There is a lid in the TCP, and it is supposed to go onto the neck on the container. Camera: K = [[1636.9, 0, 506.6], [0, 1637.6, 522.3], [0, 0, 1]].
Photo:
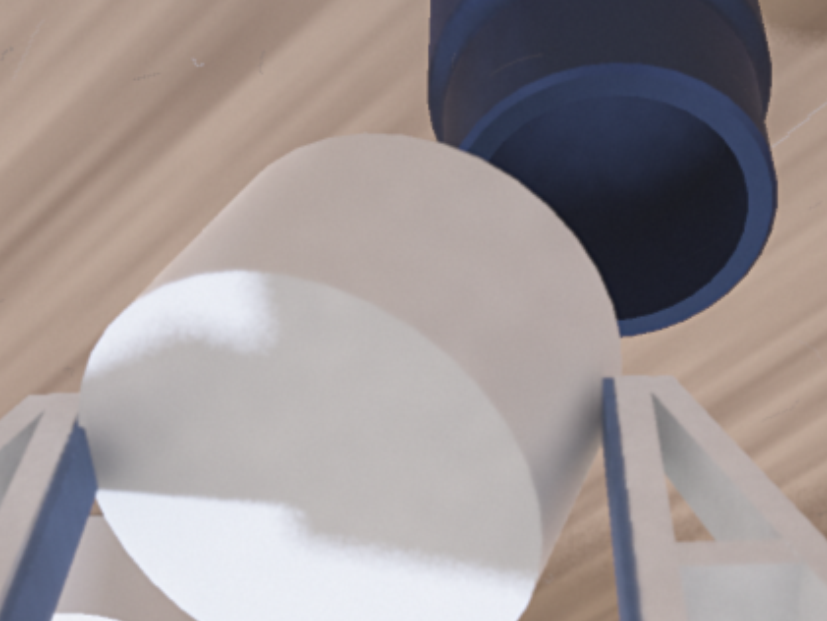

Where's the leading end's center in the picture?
(412, 336)
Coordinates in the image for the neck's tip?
(610, 215)
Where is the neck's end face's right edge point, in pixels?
(771, 211)
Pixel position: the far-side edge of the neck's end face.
(606, 338)
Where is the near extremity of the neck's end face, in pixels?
(614, 73)
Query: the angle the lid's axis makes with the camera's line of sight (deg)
37°
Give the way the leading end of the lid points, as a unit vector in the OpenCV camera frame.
[0.30, -0.58, 0.75]
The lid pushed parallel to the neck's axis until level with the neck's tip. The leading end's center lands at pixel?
(417, 216)
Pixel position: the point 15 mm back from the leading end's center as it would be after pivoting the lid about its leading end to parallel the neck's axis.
(406, 481)
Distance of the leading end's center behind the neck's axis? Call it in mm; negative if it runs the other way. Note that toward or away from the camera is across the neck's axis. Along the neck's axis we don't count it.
0
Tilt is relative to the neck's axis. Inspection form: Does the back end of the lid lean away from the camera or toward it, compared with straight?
The back end leans 10° toward the camera.
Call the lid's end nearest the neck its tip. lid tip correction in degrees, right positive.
-18
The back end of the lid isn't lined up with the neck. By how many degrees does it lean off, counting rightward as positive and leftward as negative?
-18°
